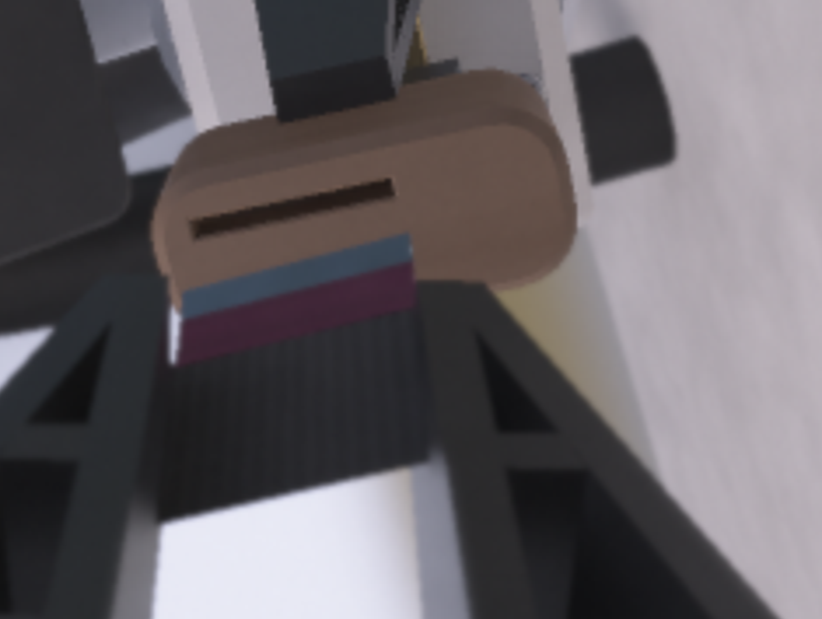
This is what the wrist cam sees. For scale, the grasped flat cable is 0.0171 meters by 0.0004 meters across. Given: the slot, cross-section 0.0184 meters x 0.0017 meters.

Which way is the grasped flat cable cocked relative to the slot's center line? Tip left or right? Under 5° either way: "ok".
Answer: ok
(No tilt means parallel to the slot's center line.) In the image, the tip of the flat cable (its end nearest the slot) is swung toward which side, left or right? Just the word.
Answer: left
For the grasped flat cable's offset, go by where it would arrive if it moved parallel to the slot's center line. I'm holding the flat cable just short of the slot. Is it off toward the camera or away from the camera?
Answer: It's off toward the camera.
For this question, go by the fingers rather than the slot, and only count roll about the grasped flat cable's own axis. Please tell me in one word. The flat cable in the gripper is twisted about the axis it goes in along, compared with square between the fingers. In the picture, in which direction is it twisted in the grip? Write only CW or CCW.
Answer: CCW
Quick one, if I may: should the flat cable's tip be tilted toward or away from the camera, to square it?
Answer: Away
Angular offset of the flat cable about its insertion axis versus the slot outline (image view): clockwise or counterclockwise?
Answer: counterclockwise
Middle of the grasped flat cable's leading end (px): (295, 264)
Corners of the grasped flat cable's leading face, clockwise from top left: (187, 289), (404, 233), (406, 237), (189, 294)
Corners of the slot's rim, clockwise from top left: (190, 221), (391, 178), (395, 196), (194, 238)
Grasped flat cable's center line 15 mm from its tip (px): (294, 381)
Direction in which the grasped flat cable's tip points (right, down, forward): [0.02, -0.52, 0.85]
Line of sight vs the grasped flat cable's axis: 30.3°
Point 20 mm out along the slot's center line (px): (280, 289)
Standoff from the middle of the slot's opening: 26 mm
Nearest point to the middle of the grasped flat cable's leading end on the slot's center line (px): (276, 317)
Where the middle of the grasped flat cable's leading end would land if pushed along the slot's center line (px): (308, 163)
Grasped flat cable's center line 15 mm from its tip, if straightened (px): (285, 344)
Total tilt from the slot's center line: 10.5°
